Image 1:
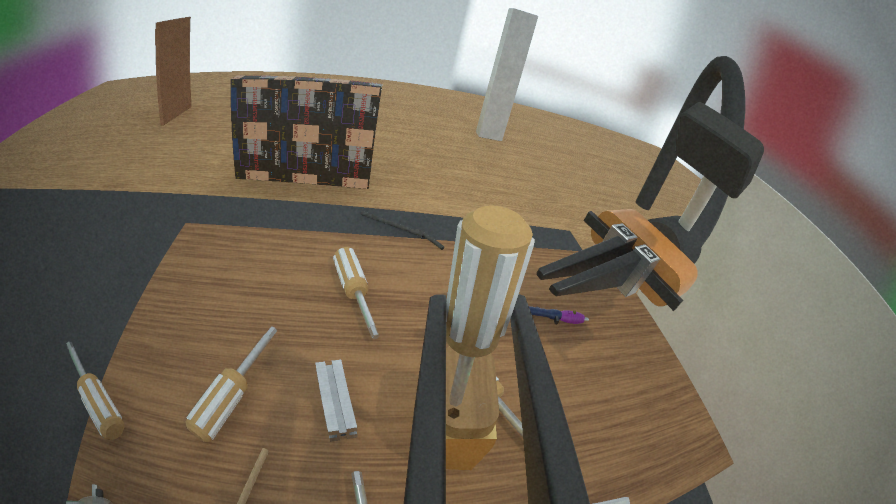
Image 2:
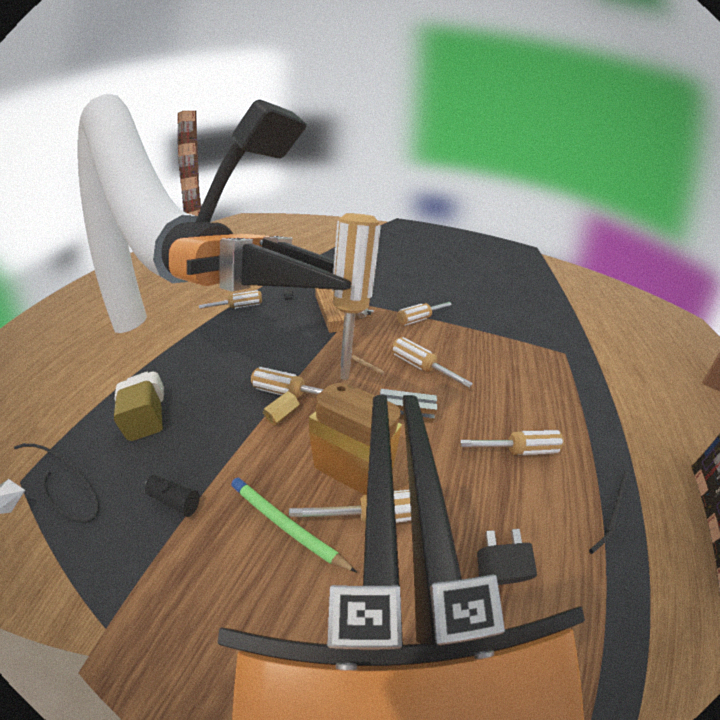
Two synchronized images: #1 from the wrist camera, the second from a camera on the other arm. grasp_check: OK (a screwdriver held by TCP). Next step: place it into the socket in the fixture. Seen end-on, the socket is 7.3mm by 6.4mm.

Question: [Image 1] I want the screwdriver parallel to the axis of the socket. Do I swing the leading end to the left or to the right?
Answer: Right

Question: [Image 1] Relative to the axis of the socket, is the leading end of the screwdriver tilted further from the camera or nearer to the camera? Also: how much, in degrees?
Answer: Nearer, 1°
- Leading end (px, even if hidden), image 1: (455, 401)
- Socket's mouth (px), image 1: (453, 413)
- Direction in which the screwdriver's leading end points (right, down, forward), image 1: [-0.11, 0.80, 0.60]
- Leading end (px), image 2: (344, 377)
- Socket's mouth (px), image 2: (341, 388)
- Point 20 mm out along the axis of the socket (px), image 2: (343, 365)
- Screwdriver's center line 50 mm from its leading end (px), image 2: (350, 313)
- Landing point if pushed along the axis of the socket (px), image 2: (343, 389)
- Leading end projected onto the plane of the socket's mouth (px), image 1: (453, 410)

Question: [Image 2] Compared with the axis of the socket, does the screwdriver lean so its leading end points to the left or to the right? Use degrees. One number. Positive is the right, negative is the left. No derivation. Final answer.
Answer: 1

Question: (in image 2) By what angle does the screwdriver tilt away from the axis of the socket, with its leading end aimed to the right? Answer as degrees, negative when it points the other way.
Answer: 1
